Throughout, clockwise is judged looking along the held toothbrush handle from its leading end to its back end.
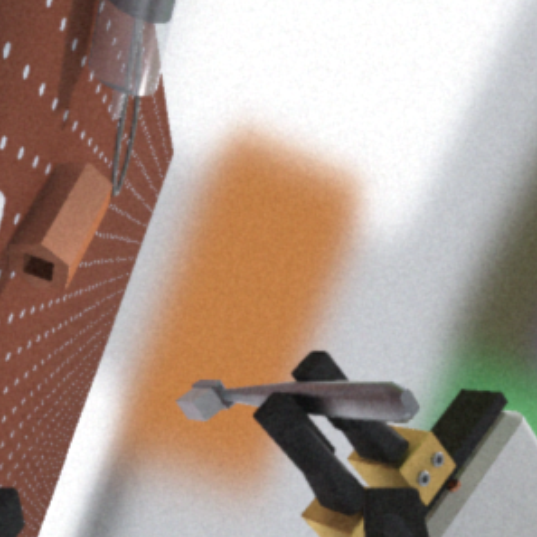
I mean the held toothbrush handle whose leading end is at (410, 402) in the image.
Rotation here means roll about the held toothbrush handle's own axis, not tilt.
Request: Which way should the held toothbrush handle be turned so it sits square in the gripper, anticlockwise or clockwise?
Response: Anticlockwise
